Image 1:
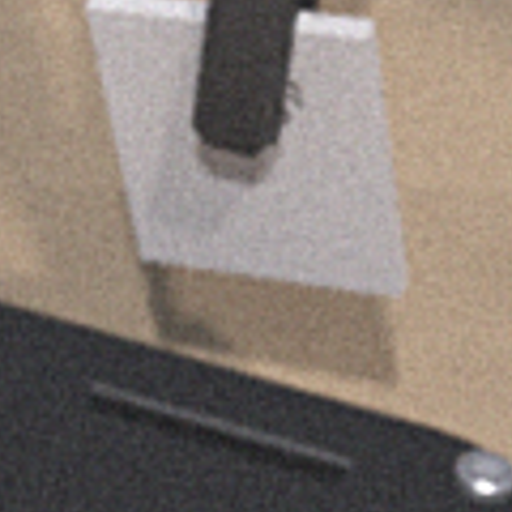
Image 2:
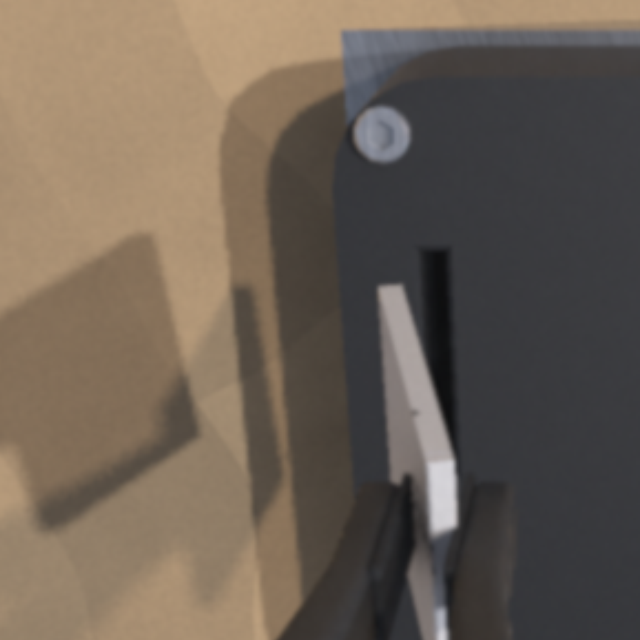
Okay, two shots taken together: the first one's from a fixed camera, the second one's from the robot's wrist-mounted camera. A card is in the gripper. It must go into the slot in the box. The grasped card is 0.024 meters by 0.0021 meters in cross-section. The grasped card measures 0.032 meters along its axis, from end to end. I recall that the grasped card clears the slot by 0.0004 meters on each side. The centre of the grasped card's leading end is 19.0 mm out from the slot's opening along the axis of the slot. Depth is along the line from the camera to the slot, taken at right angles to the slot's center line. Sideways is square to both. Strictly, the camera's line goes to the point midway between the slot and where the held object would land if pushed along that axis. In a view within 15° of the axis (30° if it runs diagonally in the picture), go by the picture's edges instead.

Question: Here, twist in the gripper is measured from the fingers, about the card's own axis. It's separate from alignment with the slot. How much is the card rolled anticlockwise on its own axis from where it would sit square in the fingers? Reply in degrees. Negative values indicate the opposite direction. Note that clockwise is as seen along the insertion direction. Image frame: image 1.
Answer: -1
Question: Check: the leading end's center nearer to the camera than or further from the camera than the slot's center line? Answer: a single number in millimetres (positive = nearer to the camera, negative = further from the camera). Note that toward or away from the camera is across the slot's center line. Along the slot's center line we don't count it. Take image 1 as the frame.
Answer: -1
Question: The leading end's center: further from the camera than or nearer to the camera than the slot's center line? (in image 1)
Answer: Further
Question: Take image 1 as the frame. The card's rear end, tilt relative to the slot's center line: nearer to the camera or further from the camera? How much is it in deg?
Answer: Nearer, 11 deg
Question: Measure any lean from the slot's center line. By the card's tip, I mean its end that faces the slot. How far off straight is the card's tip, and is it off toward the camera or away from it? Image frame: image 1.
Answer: 11°, away from the camera
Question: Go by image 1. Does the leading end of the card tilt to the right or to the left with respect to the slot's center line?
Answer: Right
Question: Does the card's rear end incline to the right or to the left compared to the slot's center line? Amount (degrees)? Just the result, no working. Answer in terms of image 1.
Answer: Left, 13 deg
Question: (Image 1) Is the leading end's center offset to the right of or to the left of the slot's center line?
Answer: Right
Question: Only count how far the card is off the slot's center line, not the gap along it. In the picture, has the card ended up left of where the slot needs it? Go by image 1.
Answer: No
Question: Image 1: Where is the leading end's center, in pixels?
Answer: (273, 270)
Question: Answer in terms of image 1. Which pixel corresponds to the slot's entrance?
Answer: (214, 433)
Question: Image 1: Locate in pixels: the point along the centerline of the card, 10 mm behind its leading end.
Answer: (259, 194)
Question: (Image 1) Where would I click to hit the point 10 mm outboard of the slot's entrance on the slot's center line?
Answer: (226, 350)
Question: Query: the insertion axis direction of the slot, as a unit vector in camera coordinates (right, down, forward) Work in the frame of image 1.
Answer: [-0.01, 0.79, 0.61]
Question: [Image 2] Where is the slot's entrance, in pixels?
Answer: (437, 366)
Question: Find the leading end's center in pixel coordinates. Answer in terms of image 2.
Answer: (397, 401)
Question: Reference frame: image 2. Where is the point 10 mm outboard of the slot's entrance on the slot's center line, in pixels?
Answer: (427, 397)
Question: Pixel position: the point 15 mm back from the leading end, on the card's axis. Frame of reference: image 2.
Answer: (418, 482)
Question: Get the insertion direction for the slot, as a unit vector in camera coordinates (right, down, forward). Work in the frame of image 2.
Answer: [0.00, -0.41, 0.91]
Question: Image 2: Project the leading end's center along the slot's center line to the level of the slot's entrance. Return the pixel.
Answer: (419, 341)
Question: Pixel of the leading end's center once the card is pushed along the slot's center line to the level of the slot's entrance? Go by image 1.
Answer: (248, 430)
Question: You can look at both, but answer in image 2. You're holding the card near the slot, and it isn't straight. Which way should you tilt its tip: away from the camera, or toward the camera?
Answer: away
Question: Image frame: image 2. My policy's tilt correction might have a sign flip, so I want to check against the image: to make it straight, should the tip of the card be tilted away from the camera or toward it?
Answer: The tip should be tilted away from the camera.
